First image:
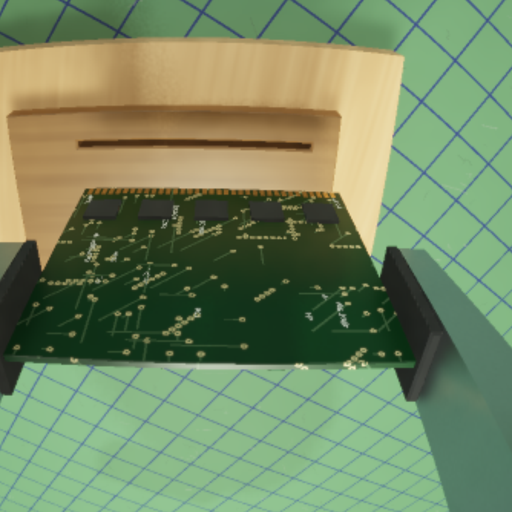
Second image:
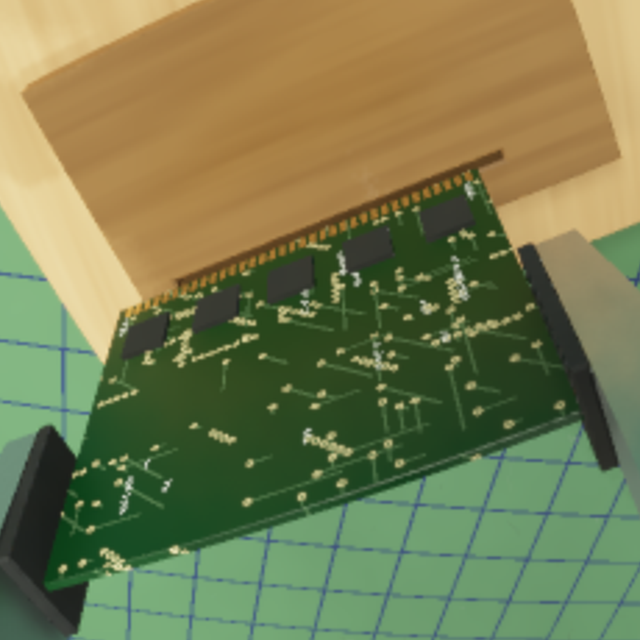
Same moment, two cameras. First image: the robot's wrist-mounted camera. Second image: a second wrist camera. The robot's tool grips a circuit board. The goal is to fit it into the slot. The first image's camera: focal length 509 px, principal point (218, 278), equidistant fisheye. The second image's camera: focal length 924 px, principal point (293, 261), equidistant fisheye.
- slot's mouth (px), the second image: (336, 222)
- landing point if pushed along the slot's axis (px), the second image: (293, 202)
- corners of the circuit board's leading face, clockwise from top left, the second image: (127, 307), (469, 170), (472, 178), (131, 313)
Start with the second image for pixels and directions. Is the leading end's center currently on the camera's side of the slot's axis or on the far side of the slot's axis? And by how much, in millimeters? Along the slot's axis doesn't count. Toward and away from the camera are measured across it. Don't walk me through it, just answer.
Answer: camera's side, 4.9 mm
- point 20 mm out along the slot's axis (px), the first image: (190, 167)
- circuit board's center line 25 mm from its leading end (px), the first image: (211, 234)
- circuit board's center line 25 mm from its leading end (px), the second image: (293, 318)
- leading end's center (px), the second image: (293, 244)
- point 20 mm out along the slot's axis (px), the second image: (340, 270)
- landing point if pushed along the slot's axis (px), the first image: (212, 166)
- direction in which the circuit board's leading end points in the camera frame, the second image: [0.00, -0.48, 0.88]
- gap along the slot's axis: 18.4 mm
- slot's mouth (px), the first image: (193, 143)
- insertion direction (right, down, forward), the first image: [0.00, -0.56, 0.83]
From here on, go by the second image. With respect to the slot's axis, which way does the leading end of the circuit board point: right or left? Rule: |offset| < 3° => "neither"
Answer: neither
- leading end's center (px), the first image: (212, 190)
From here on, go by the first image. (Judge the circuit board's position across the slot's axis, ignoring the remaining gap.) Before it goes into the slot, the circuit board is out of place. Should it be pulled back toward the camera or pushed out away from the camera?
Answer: Pulled back
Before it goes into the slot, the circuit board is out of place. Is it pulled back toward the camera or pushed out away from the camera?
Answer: Pushed out
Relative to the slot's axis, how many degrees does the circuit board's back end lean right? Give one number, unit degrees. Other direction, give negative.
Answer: 0
